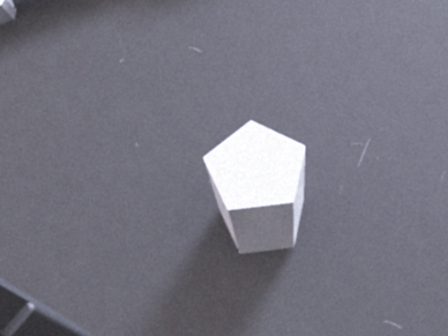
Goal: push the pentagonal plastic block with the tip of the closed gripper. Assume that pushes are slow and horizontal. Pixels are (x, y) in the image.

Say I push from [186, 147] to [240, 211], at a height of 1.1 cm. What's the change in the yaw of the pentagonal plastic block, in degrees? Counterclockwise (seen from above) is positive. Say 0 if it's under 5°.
24
